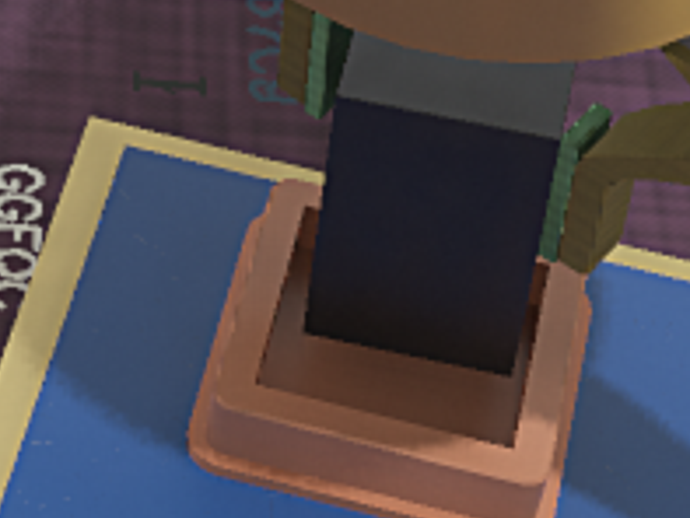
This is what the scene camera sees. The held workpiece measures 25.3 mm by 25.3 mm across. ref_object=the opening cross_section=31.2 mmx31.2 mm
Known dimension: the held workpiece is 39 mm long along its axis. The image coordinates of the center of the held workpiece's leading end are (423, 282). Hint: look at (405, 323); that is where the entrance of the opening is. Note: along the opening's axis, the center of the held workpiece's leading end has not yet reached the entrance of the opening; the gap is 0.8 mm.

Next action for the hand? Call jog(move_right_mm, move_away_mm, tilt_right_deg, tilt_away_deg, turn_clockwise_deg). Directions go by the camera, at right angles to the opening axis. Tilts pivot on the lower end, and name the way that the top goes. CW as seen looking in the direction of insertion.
jog(-0.9, -6.6, 3, 0, 0)

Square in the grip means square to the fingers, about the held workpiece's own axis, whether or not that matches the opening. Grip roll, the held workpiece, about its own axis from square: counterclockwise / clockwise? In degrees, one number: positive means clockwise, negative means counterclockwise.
-26

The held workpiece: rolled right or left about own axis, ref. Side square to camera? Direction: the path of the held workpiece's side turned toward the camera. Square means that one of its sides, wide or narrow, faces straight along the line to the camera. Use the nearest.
left
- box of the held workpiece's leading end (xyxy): [302, 192, 540, 378]
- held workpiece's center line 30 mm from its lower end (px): (454, 104)
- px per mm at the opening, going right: 8.3
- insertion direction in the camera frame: [-0.07, 0.72, 0.69]
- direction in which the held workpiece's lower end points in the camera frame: [-0.02, 0.73, 0.68]
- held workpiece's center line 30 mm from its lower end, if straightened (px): (466, 107)
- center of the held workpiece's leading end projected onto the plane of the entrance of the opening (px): (422, 286)
